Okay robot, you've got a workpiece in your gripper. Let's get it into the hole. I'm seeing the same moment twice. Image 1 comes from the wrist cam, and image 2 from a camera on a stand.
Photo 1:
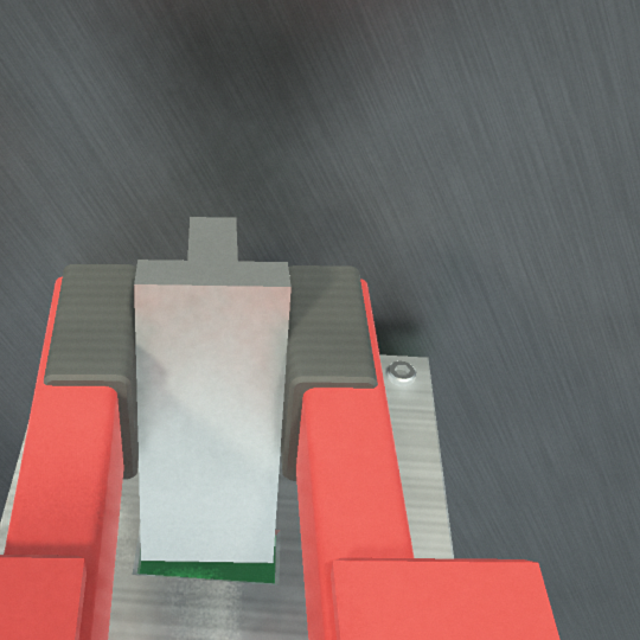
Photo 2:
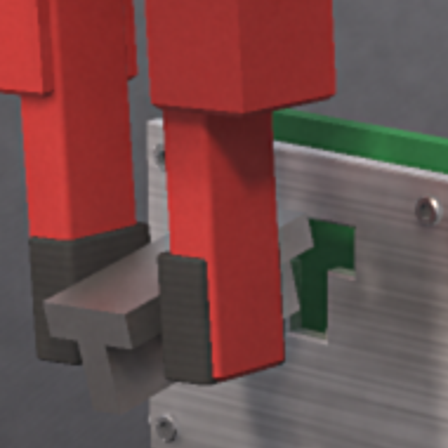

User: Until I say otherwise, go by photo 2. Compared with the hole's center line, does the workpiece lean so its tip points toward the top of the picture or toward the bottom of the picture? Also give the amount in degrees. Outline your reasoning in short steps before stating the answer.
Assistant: Tip at (276, 257)
30 mm back along its center line: (158, 324)
If it were straight, that would be at (154, 289)
The difference has a component of 35.4 px toward the bottom of the picture
At about 6.03 px/mm, that's 35.4 / 6.03 = 5.9 mm
Its back end leans asin(5.9 / 30) = 11° that way, so its tip points toward the top of the picture
Answer: 11° up
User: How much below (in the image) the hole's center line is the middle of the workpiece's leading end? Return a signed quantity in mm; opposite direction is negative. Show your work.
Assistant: Tip at (276, 257), hole at (306, 278)
Gap along the axis ≈ 8.0 mm
Pushed straight in, it lands at (306, 249)
Its miss has a component of 27.2 px toward the top of the picture
Scale that way ≈ 5.75 px/mm
Offset = 27.2 / 5.75 = 4.7 mm
Answer: -4.7
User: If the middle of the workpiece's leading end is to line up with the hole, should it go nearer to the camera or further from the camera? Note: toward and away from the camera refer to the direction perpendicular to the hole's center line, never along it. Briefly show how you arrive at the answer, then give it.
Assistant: Photo 2: tip at (276, 257), hole at (306, 278)
Photo 1: tip at (207, 515), hole at (210, 517)
Let g be the gap along the axis, d the offset away from photo 2's camera, and s the offset downward in photo 2
s ≈ -4.7 mm
In photo 2 it looks 4.1 mm out along the axis: 0.69 g + 0.73 d = 4.1
In photo 1 it looks -0.5 mm across the axis (right is positive): 0.96 d - 0.28 s = -0.5
Solving: g = 7.9 mm, d = -1.9 mm
Answer: further
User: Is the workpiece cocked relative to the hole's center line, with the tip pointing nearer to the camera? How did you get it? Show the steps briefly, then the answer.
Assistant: If it were straight, the workpiece would be seen about 44° from end-on
It's seen about 49° from end-on
Its back end leans 49 - 44 = 5° further from the camera, so its tip points nearer to the camera
Answer: yes
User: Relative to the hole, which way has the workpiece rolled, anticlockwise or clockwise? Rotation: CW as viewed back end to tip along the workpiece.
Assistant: anticlockwise
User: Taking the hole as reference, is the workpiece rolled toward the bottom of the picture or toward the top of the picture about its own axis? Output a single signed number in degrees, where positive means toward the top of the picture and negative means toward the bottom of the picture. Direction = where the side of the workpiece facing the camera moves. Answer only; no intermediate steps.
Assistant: 4
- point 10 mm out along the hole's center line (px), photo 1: (211, 479)
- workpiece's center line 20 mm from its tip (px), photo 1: (209, 408)
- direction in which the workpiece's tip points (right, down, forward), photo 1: [-0.01, 0.87, 0.49]
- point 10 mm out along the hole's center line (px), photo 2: (267, 288)
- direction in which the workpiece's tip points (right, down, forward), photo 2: [0.58, -0.41, 0.71]
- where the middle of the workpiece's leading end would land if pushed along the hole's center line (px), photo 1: (207, 545)
